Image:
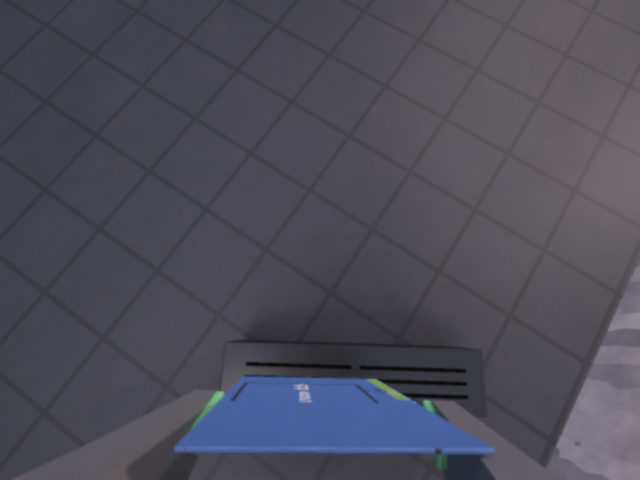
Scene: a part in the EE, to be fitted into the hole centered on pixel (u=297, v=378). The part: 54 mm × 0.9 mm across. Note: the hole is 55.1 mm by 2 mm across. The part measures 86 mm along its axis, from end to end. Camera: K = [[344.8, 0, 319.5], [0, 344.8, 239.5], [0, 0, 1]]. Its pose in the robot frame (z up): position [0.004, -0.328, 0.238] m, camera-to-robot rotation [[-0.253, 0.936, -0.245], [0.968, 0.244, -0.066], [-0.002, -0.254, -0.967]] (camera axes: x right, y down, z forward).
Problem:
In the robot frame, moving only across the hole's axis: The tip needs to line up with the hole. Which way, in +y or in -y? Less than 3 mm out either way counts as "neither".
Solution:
-y

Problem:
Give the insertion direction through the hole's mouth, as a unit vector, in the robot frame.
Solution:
[0.00, 0.00, -1.00]

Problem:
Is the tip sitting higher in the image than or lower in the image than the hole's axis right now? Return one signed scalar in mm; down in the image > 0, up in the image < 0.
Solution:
-5.0

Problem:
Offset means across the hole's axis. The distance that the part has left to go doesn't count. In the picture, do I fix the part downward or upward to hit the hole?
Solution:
Fix it downward in the picture.

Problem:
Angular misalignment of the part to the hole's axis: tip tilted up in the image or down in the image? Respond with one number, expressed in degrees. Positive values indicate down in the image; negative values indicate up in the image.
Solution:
-0.3

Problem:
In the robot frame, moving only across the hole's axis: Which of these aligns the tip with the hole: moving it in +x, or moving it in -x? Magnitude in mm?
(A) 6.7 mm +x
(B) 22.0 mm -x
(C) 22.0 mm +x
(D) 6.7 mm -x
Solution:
A

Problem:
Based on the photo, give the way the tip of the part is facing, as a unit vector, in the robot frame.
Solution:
[0.02, -0.08, -1.00]

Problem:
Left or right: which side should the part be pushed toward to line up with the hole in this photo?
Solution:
left

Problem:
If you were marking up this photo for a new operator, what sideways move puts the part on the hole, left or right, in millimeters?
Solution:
Left, 7.6 mm

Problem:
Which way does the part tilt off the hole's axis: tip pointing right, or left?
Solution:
left
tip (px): [310, 378]
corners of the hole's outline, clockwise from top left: [245, 374], [350, 378], [350, 382], [245, 378]
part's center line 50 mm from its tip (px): [321, 405]
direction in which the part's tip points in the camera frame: [-0.08, 0.25, 0.96]
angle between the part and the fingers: 21.6°

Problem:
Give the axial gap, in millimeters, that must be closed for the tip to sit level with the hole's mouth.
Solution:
Hard to tell when looking along the axis: probably 30 to 50 mm. A look from the side would settle it.
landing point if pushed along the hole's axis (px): [312, 368]
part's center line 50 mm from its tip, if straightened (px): [304, 404]
